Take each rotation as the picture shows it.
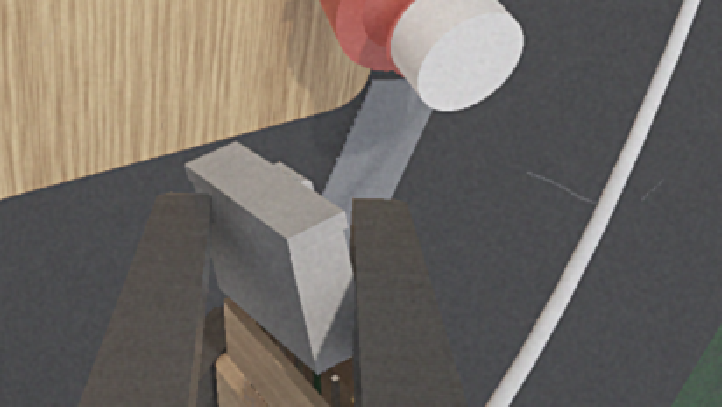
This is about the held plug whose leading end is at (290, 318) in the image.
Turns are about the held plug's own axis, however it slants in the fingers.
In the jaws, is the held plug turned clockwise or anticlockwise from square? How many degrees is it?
31° anticlockwise

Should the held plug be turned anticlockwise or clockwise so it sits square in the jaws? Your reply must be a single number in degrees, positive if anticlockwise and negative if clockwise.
-31
